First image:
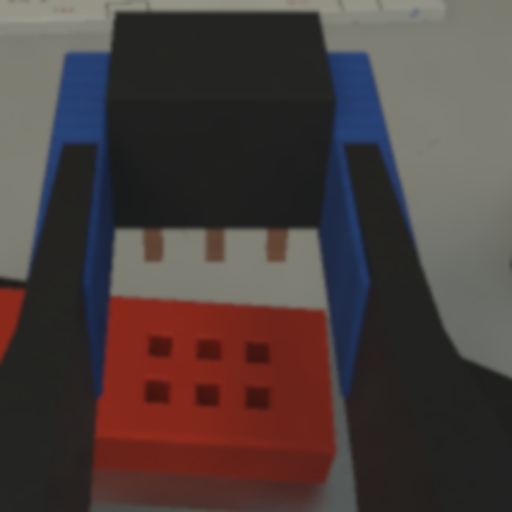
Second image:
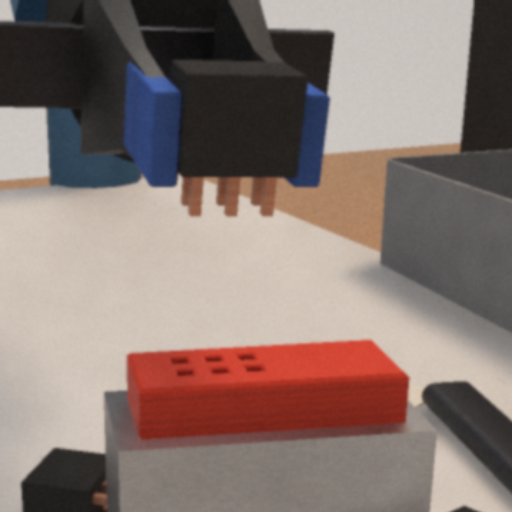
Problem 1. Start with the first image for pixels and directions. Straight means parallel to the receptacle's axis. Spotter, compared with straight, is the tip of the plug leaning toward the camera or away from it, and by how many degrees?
Toward the camera, 4.7°

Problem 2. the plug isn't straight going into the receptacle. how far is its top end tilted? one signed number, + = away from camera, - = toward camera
+4.7°

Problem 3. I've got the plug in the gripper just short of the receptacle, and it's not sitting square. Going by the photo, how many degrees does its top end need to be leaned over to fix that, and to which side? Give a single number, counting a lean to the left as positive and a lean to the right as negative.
-3.5°

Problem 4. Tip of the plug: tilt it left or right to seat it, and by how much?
Left by 3.5°

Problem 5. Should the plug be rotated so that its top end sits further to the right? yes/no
yes

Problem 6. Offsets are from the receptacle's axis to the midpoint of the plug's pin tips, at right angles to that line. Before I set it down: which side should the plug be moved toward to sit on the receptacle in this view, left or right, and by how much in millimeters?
Right, 1.7 millimeters

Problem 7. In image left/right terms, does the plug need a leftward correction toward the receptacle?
No

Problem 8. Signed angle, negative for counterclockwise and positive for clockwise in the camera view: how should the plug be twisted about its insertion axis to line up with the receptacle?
2.3°

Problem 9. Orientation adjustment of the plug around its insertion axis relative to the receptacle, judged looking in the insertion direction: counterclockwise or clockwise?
clockwise
